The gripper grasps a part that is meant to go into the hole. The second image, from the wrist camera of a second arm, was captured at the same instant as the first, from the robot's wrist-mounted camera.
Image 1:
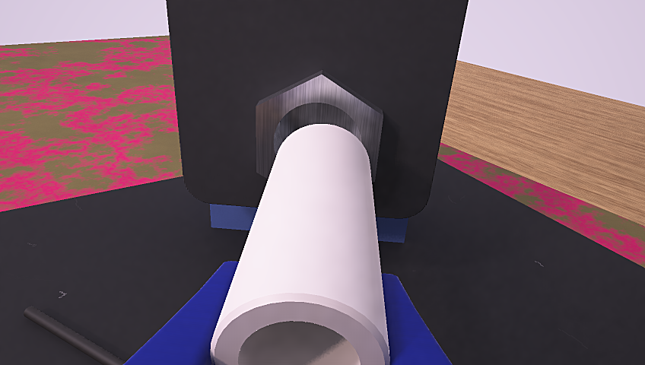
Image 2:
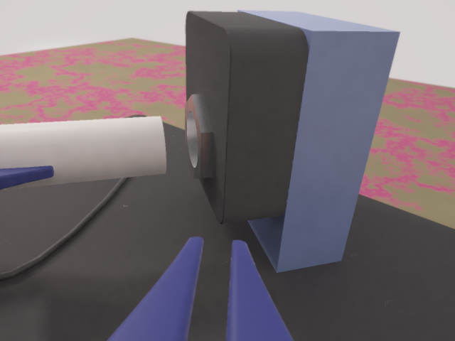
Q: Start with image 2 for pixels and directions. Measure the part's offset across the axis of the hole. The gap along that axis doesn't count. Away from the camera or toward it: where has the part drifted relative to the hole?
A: Toward it
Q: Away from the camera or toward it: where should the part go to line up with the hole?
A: Away from it
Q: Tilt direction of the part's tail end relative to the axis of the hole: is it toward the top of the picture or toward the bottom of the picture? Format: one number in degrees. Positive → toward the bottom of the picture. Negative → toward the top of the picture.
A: 0
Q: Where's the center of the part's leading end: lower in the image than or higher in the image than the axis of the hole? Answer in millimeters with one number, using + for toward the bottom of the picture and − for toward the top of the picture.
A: 2
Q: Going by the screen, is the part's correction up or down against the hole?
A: The correction is up on the screen.
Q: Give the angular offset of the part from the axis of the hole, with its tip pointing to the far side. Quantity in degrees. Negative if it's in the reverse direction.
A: 0
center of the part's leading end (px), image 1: (322, 168)
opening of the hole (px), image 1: (317, 145)
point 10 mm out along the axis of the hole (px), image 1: (315, 155)
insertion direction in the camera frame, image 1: [0.05, -0.46, 0.89]
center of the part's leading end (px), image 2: (162, 145)
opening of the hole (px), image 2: (192, 139)
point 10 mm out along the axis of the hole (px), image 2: (176, 140)
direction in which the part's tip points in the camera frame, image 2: [0.96, -0.10, 0.27]
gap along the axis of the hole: 19 mm
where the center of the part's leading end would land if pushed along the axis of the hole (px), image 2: (193, 142)
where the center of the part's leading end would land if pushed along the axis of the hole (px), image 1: (324, 148)
